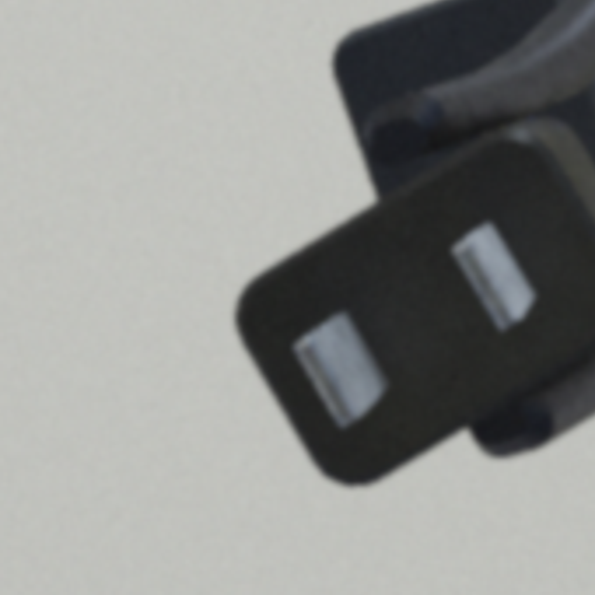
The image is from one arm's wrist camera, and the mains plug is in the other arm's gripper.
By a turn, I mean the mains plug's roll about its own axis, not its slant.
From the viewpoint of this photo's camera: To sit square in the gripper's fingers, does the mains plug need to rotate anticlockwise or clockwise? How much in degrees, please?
clockwise, 12°
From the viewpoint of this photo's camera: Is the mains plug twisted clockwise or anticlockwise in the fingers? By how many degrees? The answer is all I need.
anticlockwise, 12°
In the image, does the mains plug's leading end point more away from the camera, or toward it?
toward
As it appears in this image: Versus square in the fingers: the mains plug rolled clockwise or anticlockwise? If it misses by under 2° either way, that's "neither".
anticlockwise
